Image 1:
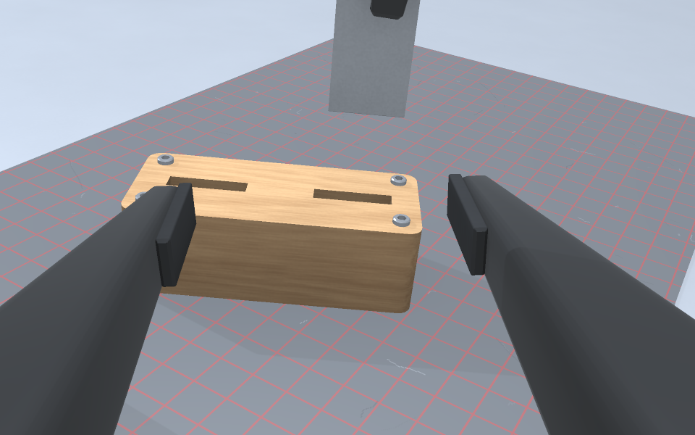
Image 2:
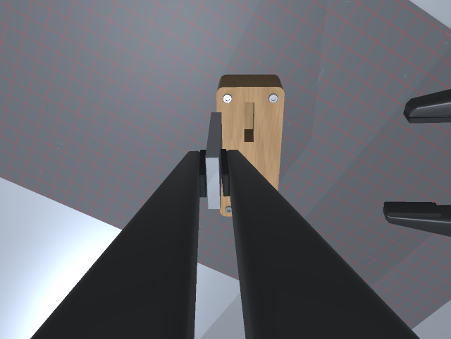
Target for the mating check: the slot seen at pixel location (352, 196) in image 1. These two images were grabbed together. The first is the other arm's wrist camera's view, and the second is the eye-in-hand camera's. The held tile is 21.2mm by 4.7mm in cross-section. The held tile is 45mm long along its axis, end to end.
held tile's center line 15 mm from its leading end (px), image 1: (371, 60)
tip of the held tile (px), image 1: (366, 111)
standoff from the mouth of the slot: 19.2 mm
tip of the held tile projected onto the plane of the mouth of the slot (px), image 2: (219, 119)
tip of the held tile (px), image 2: (217, 134)
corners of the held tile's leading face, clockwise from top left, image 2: (211, 112), (221, 112), (222, 154), (212, 154)
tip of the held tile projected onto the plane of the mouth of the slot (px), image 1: (359, 172)
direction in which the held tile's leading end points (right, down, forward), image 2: [0.01, -0.48, 0.88]
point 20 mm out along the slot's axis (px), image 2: (249, 138)
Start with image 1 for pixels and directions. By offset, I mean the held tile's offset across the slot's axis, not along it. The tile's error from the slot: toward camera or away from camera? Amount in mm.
Away from camera, 15.2 mm.
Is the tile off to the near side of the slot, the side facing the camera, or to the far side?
far
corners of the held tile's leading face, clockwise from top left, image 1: (329, 104), (403, 111), (404, 118), (328, 111)
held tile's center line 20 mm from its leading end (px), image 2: (215, 153)
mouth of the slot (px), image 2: (249, 122)
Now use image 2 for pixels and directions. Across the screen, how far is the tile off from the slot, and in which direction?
15.3 mm to the left
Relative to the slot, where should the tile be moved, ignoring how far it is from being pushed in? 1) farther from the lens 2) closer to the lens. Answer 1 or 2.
1
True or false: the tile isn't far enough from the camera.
True
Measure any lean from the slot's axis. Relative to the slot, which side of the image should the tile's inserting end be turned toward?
Right
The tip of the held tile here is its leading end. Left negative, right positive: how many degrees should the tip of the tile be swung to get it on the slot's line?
2°
